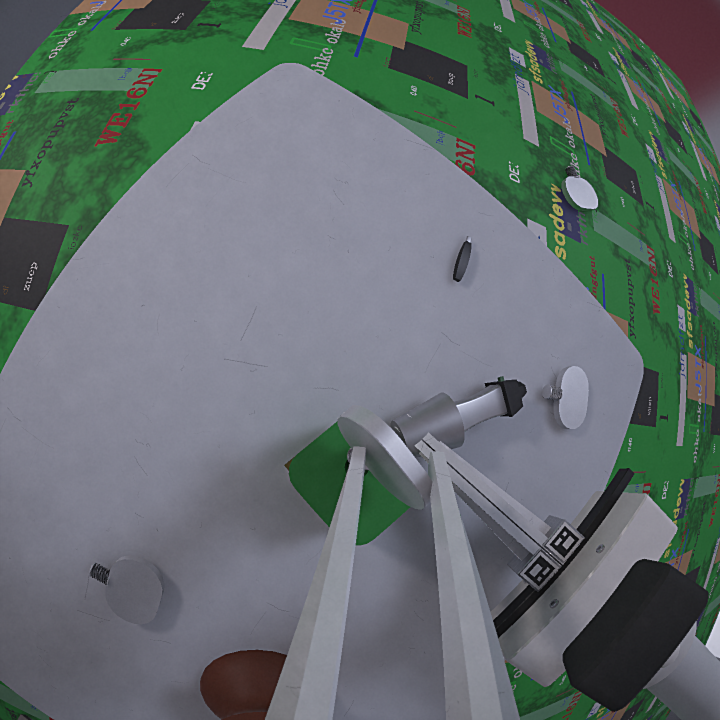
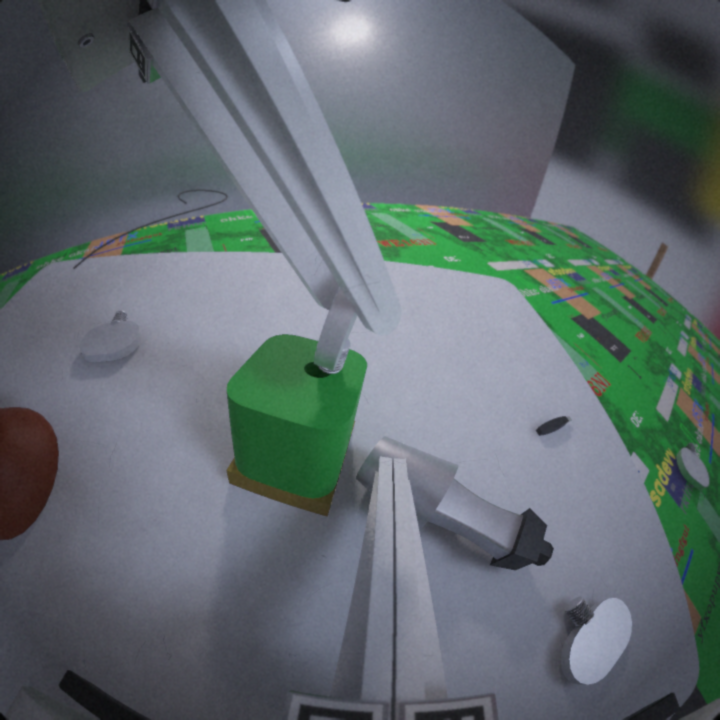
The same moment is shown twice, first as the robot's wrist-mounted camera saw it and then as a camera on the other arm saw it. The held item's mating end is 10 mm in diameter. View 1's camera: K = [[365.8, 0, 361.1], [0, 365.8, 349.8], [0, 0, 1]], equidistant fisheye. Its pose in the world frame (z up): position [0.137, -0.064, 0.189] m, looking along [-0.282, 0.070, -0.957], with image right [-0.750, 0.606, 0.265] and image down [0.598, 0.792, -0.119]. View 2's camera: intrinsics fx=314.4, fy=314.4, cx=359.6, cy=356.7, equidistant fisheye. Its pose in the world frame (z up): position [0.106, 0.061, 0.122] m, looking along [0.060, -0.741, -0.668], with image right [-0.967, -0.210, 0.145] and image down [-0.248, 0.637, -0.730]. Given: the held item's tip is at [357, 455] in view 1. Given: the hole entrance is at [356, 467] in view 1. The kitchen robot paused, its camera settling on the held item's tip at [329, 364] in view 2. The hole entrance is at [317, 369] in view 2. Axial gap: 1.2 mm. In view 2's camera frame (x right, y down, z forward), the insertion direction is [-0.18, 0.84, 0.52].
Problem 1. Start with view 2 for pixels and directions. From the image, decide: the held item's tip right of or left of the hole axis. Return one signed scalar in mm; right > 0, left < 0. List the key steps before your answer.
Tip at [329, 364], hole at [317, 369]
Gap along the axis ≈ 1.2 mm
Pushed straight in, it lands at [329, 366]
Its miss has a component of 10.6 px right
Scale that way ≈ 2.73 px/mm
Offset = 10.6 / 2.73 = 3.9 mm
=> 3.9
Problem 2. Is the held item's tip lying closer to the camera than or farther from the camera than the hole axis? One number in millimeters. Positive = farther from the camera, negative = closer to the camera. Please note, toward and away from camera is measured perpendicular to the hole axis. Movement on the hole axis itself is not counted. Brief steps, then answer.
Tip at [329, 364], hole at [317, 369]
Gap along the axis ≈ 1.2 mm
Pushed straight in, it lands at [329, 366]
Its miss has a component of 4.2 px farther from the camera
Scale that way ≈ 1.54 px/mm
Offset = 4.2 / 1.54 = 2.7 mm
=> 2.7
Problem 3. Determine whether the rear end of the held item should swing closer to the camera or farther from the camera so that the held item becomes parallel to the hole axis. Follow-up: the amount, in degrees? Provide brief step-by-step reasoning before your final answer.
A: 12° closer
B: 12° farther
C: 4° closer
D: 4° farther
If it were straight, the held item would be seen about 57° from end-on
It's seen about 45° from end-on
Its rear end leans 57 - 45 = 12° closer to the camera, so its tip points farther from the camera
=> B
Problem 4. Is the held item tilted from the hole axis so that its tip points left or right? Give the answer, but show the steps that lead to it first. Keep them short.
Tip at [329, 364]
20 mm back along its center line: [343, 322]
If it were straight, that would be at [337, 314]
The difference has a component of 6.8 px right
At about 3.02 px/mm, that's 6.8 / 3.02 = 2.3 mm
Its rear end leans asin(2.3 / 20) = 7° that way, so its tip points left
=> Left
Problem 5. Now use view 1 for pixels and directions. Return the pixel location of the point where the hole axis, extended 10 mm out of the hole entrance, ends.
[360, 468]
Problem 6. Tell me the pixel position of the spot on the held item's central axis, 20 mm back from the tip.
[377, 458]
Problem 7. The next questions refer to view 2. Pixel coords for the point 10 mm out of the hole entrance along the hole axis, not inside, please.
[321, 345]
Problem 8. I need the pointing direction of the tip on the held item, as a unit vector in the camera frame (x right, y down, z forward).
[-0.29, 0.69, 0.67]
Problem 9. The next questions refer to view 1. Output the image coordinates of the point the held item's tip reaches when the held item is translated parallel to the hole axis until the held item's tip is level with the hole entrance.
[357, 455]
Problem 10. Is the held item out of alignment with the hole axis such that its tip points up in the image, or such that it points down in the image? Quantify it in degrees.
2° up
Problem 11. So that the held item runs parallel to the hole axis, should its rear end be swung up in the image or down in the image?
Up
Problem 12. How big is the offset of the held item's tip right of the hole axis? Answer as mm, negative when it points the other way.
0.2
